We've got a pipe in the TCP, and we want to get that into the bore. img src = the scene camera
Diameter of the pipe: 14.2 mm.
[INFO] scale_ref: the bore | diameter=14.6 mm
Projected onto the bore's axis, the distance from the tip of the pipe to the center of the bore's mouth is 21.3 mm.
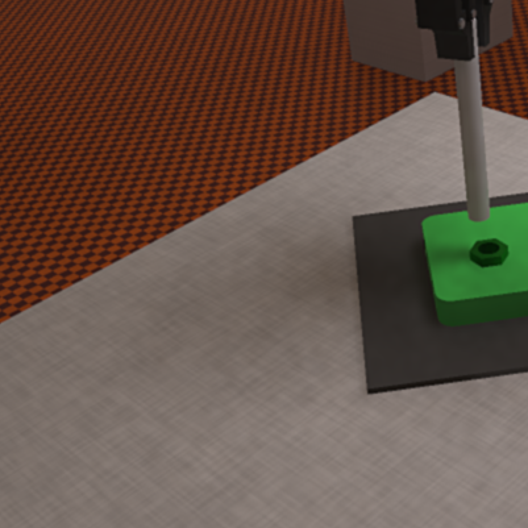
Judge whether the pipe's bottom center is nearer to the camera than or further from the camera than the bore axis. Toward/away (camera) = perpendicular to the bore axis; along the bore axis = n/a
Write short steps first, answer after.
Bottom at (479, 215), bore at (488, 248)
Gap along the axis ≈ 21.3 mm
Pushed straight in, it lands at (481, 244)
Its miss has a component of 4.9 px further from the camera
Scale that way ≈ 0.82 px/mm
Offset = 4.9 / 0.82 = 6.0 mm
=> Further
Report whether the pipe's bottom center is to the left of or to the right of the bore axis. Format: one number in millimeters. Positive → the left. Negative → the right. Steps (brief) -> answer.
Bottom at (479, 215), bore at (488, 248)
Gap along the axis ≈ 21.3 mm
Pushed straight in, it lands at (481, 244)
Its miss has a component of 7.3 px to the left
Scale that way ≈ 1.53 px/mm
Offset = 7.3 / 1.53 = 4.8 mm
=> 4.8
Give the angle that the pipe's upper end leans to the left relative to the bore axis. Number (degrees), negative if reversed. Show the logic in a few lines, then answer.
Bottom at (479, 215)
50 mm back along its center line: (473, 146)
If it were straight, that would be at (473, 145)
The difference has a component of 0.6 px to the left
At about 1.63 px/mm, that's 0.6 / 1.63 = 0.4 mm
Its upper end leans asin(0.4 / 50) = 0° that way
=> 0
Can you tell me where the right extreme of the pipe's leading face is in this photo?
(490, 215)
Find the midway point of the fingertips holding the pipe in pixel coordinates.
(464, 50)
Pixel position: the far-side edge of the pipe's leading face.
(478, 210)
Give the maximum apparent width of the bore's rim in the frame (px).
22 px
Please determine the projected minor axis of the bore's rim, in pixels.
12 px
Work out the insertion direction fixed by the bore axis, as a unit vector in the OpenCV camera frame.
[0.09, 0.79, 0.61]
